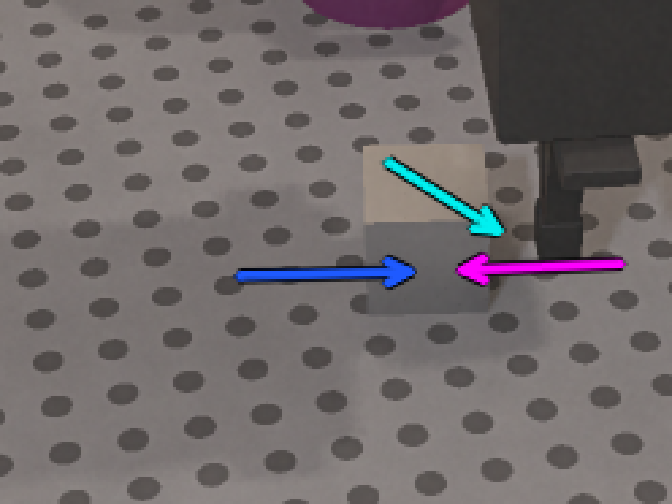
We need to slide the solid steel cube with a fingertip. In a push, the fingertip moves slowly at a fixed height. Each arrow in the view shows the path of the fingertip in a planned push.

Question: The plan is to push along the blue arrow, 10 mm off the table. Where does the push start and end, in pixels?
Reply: From (240, 275) to (409, 271)

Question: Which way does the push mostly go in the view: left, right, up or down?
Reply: right

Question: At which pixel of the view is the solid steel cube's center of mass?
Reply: (425, 229)

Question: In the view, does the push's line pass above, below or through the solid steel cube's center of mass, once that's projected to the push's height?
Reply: Below it

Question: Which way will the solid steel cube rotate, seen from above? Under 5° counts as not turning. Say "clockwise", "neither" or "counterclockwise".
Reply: counterclockwise
